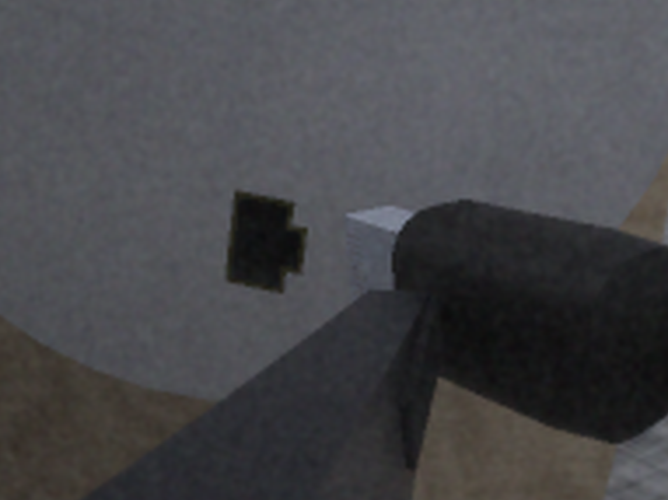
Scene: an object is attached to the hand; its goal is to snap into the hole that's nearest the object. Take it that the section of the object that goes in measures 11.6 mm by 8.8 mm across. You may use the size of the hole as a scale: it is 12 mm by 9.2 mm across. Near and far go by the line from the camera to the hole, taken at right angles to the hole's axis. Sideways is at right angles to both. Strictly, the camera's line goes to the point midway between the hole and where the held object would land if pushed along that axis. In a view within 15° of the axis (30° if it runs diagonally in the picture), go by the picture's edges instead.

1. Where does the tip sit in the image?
(369, 256)
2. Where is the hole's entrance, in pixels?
(259, 242)
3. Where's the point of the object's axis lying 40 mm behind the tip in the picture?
(629, 342)
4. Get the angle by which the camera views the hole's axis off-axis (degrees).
20.8°
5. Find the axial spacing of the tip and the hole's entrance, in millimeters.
11.6 mm
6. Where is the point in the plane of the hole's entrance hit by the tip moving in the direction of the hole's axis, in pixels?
(377, 231)
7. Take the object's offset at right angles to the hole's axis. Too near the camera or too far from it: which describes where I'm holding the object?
Too near the camera.
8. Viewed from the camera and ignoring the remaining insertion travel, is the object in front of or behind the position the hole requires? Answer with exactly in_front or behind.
in_front
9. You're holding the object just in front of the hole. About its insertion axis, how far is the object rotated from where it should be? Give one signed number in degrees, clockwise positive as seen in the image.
-12.3°
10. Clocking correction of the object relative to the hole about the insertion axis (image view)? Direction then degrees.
CW 12.3 deg
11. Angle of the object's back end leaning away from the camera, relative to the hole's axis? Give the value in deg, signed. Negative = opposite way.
-23.5
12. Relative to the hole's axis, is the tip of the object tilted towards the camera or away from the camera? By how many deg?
Away, 23.5°
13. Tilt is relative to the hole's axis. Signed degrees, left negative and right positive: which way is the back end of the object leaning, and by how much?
+31.0°
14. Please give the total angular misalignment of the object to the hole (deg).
38.2°
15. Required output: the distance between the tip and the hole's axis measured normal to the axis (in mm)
16.6 mm
